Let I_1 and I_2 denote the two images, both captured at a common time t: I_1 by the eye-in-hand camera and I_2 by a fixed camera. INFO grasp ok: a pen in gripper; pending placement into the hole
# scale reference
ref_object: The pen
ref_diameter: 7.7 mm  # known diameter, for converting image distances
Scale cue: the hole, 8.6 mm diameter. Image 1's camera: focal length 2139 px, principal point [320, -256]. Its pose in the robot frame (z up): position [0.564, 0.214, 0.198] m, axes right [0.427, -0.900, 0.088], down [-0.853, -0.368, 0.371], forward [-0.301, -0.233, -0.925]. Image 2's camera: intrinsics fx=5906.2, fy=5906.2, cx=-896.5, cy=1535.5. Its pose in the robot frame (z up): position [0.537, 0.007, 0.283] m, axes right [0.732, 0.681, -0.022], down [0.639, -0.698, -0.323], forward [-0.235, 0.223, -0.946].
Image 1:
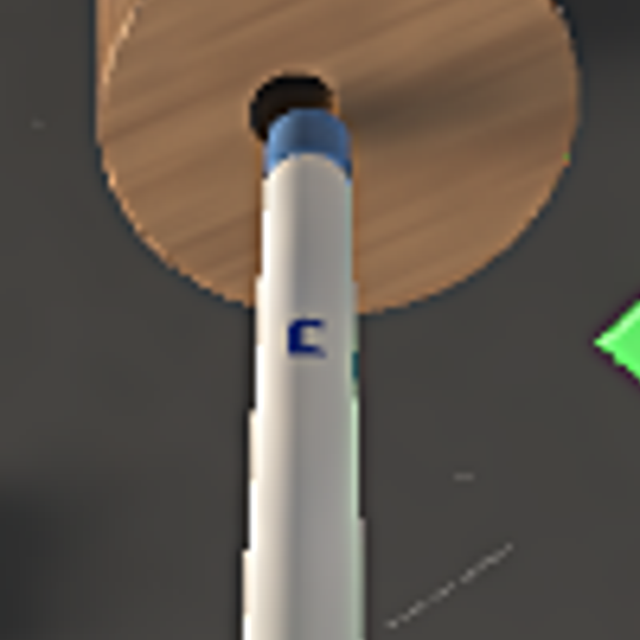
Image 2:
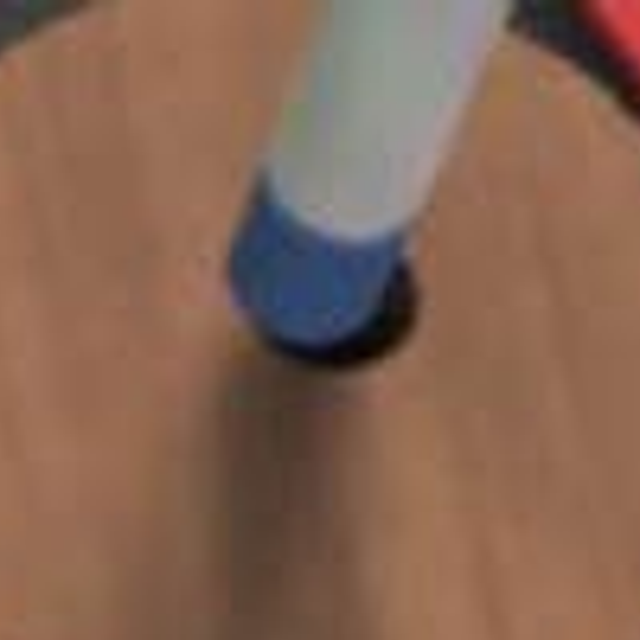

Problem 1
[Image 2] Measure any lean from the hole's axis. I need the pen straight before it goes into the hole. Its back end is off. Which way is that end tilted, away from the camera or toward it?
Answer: Away from the camera.

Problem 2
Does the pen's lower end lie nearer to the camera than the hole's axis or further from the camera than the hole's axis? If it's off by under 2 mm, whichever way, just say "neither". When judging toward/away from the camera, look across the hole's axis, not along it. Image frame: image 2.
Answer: neither

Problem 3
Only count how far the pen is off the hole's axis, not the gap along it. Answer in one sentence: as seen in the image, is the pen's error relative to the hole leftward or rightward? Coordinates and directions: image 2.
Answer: Its error is leftward.

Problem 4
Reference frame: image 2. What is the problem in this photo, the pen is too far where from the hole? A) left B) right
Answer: A

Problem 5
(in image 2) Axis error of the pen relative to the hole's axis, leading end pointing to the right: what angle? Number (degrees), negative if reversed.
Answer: -3

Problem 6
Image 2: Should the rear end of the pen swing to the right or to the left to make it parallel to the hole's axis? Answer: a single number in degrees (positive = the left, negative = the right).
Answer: 3
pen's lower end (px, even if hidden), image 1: [308, 139]
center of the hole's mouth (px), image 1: [294, 112]
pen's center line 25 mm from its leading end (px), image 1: [307, 289]
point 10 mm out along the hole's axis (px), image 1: [302, 171]
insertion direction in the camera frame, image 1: [-0.09, -0.37, 0.92]
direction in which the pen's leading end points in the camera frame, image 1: [0.00, -0.32, 0.95]
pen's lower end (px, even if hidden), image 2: [297, 287]
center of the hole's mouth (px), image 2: [334, 296]
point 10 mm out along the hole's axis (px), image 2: [370, 187]
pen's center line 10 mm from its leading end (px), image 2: [349, 165]
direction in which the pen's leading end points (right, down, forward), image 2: [-0.06, 0.38, 0.92]
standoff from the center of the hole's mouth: 2 mm
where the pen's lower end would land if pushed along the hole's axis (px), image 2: [291, 307]
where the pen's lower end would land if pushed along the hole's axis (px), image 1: [306, 129]

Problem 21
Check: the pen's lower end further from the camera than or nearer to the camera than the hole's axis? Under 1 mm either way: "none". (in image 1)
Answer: further

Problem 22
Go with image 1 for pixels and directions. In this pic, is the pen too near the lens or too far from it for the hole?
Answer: Too far
